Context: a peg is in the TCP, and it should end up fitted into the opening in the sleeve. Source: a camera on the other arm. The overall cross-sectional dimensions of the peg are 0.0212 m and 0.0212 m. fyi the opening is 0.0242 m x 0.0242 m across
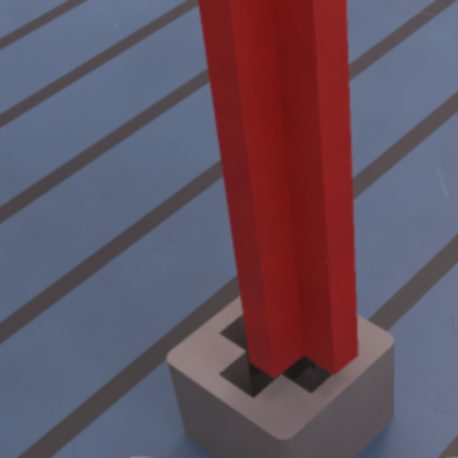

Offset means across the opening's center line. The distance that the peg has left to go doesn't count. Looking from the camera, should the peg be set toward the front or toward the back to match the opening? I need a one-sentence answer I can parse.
It should be set toward the back.

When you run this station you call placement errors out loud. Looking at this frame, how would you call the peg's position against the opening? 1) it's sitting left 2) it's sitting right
2

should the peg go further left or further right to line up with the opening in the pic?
further left

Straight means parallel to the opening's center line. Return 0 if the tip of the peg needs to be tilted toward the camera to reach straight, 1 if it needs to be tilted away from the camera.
1

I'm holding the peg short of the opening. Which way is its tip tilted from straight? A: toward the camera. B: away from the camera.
A

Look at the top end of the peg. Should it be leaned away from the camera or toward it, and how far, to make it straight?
Toward the camera, 3 degrees
